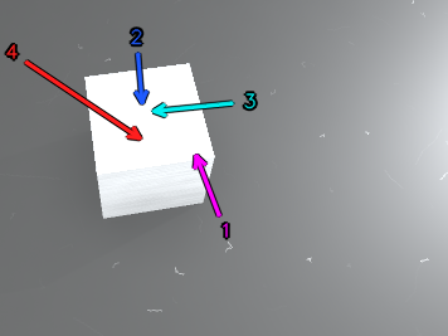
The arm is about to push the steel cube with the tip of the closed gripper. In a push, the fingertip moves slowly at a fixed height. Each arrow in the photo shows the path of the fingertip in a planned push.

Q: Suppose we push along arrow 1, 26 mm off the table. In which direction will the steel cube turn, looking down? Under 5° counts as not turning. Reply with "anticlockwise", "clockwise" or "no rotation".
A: anticlockwise
